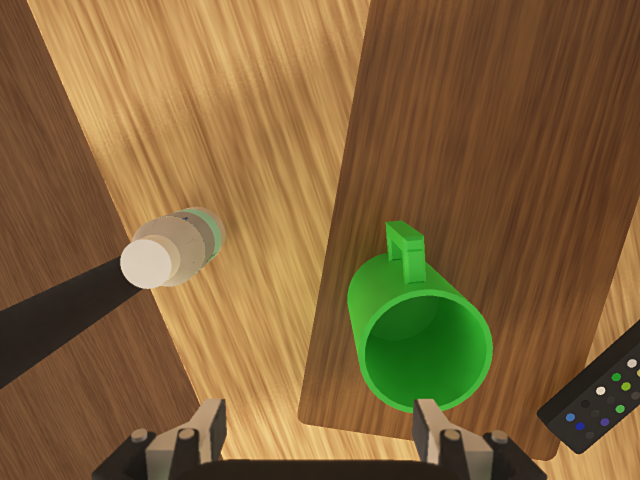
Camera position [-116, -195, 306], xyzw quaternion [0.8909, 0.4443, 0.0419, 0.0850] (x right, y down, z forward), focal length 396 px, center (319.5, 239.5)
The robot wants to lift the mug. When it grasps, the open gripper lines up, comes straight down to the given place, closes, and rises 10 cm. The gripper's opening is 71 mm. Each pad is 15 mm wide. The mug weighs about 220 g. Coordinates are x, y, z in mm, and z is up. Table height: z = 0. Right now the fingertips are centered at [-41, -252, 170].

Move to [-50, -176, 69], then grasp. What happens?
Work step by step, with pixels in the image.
Open fingertips: [352, 234] and [469, 234]
Their height above the table: 69 mm
Way in: clear.
The fingers overlap it by 15 mm from their tips.
Width at the pads: 12 mm
Once gripped, the pads press on it head-on.
Weight: about 220 g
Center of mass: [404, 309], 55 mm horizontally from the middle of where it's gripped
The pads can hold that.
Answer: It's held firmly, and lifts cleanly.
